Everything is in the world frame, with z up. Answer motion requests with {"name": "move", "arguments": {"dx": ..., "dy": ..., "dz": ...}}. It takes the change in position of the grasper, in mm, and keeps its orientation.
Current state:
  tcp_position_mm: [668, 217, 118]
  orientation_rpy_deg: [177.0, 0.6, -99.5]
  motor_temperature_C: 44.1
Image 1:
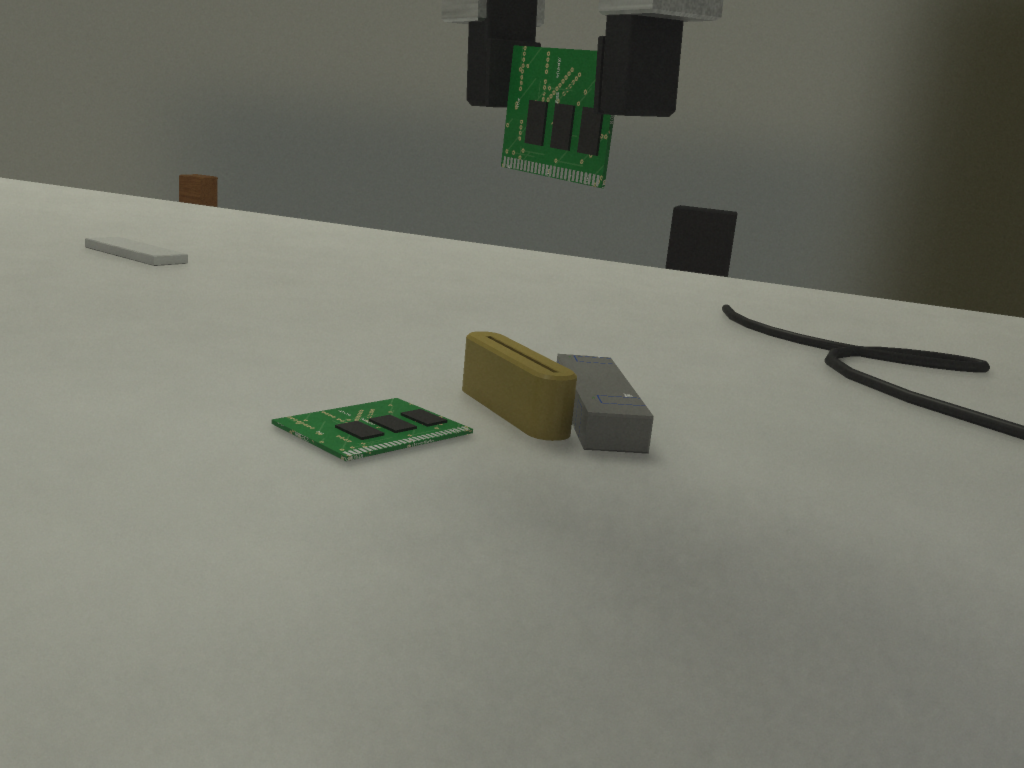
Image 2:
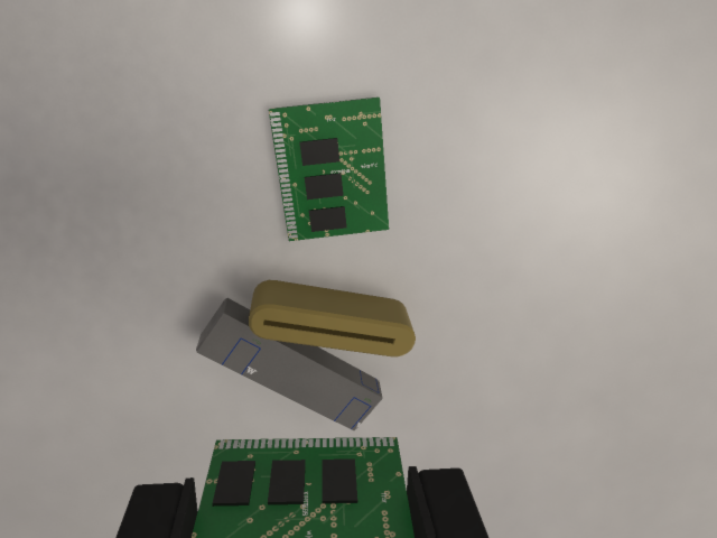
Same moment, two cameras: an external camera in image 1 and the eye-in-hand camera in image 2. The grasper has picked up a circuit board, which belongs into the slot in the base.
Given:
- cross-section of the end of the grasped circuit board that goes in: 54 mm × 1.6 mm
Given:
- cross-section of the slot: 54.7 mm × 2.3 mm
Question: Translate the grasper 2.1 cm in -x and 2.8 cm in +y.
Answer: {"name": "move", "arguments": {"dx": -21, "dy": 28, "dz": 0}}
